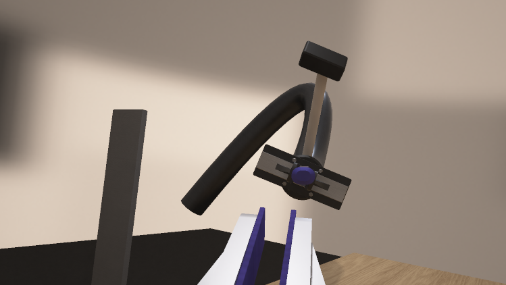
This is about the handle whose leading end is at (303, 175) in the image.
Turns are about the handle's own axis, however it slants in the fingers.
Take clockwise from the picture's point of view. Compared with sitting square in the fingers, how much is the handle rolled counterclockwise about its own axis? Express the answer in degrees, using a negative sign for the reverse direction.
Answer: 20

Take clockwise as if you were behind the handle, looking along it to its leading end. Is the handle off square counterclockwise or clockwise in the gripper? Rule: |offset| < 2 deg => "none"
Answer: Clockwise
